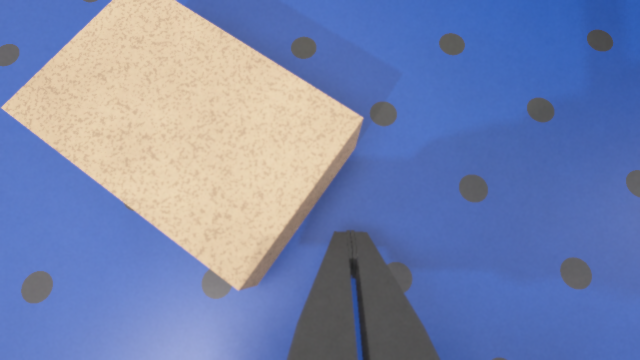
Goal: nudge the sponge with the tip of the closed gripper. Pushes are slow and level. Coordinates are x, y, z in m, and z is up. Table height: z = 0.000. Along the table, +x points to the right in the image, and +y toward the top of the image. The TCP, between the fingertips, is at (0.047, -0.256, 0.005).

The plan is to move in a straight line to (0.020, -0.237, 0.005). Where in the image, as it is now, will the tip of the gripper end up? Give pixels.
(276, 189)

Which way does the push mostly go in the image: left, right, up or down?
left

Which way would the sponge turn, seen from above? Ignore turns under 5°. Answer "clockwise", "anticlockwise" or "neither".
neither
